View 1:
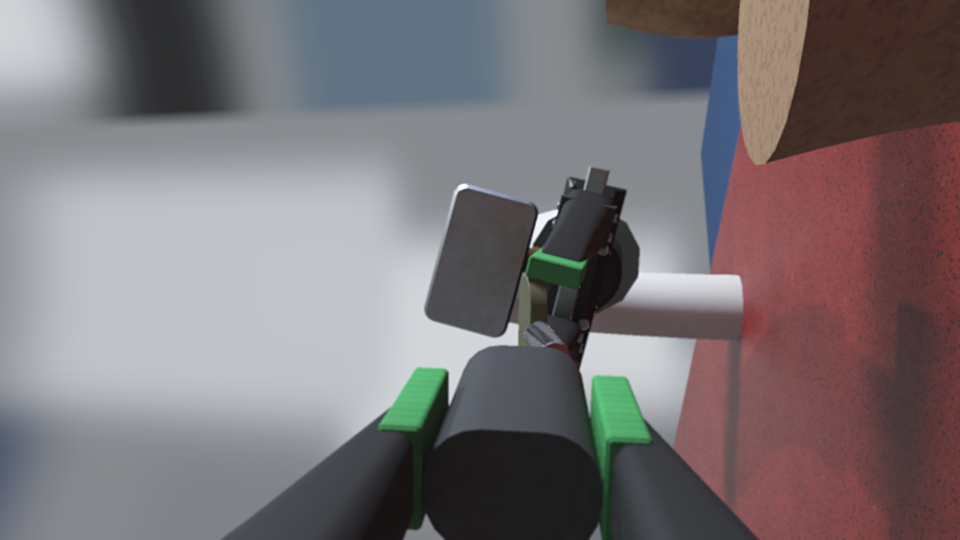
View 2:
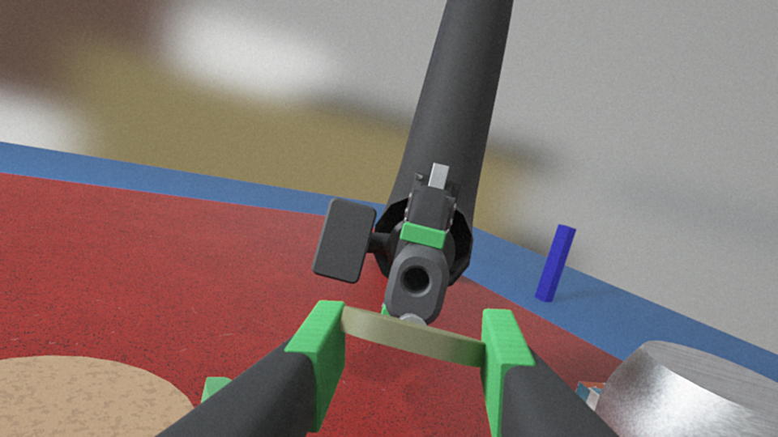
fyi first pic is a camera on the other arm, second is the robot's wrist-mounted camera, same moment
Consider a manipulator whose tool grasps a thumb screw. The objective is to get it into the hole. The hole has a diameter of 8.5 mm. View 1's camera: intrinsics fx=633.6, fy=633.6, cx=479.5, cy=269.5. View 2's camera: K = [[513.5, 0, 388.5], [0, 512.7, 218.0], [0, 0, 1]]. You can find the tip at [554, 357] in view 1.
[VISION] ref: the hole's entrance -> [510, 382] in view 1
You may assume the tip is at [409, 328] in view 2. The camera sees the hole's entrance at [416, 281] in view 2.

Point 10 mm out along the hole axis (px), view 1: [512, 367]
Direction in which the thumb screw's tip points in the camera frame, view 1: [0.09, 0.15, -0.98]
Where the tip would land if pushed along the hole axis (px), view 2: [412, 311]
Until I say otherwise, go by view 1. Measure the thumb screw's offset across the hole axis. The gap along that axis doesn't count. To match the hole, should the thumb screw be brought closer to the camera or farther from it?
Closer
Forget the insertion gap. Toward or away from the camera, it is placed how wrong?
Too far away from the camera
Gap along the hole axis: 2.35 cm
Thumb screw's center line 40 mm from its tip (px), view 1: [527, 320]
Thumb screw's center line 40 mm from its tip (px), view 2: [413, 337]
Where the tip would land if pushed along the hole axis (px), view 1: [556, 390]
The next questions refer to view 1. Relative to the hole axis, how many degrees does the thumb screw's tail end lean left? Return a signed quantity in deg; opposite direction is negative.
11
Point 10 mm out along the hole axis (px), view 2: [415, 285]
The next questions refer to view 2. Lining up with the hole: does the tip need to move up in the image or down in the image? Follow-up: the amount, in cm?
Up, 0.96 cm
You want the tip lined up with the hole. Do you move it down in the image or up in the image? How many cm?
Up, 0.96 cm
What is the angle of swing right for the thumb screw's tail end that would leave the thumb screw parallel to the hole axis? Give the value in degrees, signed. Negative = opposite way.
-3
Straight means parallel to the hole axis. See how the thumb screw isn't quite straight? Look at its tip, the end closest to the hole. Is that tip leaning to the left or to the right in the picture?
Left
